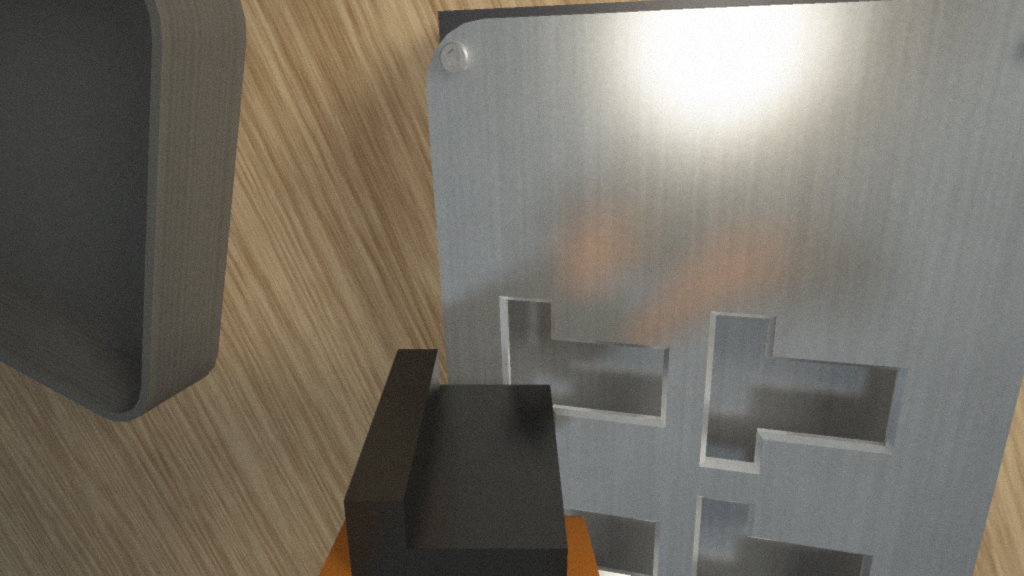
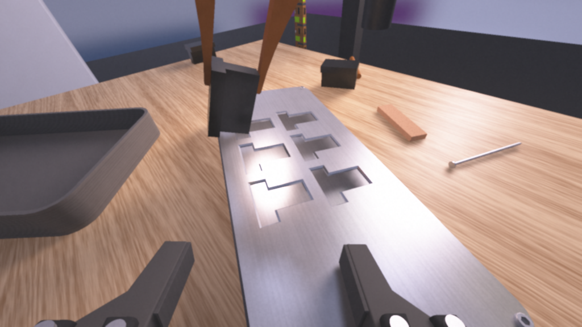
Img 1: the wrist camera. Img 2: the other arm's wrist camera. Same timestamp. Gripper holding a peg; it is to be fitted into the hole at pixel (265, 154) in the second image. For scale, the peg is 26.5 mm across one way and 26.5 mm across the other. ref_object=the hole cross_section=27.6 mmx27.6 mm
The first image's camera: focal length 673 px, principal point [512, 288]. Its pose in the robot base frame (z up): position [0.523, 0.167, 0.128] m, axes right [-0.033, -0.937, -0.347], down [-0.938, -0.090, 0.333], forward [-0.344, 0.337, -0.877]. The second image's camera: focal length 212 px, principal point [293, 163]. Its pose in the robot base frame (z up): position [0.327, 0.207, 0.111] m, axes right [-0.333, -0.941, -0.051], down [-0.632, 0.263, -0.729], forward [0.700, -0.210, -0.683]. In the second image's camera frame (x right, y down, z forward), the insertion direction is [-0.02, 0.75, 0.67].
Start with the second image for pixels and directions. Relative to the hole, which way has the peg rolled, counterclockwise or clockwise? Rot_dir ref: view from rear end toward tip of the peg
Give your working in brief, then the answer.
Across its tip, its midline runs from [207, 125] to [247, 129]
Matched to the hole, that would run from [207, 126] to [247, 129]
So it's rolled about 2° clockwise
Answer: clockwise

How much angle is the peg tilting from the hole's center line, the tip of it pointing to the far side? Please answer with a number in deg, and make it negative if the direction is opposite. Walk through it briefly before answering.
If it were straight, the peg would be seen about 59° from end-on
It's seen about 60° from end-on
Its rear end leans 60 - 59 = 1° to the far side, so its tip points to the near side
Answer: -1

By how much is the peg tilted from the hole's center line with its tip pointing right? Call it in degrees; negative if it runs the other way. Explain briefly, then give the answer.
Tip at [228, 127]
30 mm back along its center line: [233, 84]
If it were straight, that would be at [218, 84]
The difference has a component of 14.3 px right
At about 1.73 px/mm, that's 14.3 / 1.73 = 8.3 mm
Its rear end leans asin(8.3 / 30) = 16° that way, so its tip points left
Answer: -16

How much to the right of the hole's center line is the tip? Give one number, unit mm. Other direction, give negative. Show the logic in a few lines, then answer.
Tip at [228, 127], hole at [265, 154]
Gap along the axis ≈ 5.5 mm
Pushed straight in, it lands at [229, 134]
Its miss has a component of 31.7 px left
Scale that way ≈ 1.53 px/mm
Offset = 31.7 / 1.53 = 20.7 mm
Answer: -20.7

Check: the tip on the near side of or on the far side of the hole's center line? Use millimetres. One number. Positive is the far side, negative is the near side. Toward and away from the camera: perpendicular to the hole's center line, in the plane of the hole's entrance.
27.5

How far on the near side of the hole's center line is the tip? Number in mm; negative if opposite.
-27.5
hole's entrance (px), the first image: [581, 542]
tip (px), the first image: [475, 415]
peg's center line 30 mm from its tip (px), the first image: [465, 531]
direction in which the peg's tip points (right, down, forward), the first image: [0.00, -0.36, 0.93]
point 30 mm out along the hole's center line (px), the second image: [261, 110]
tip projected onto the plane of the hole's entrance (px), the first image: [485, 400]
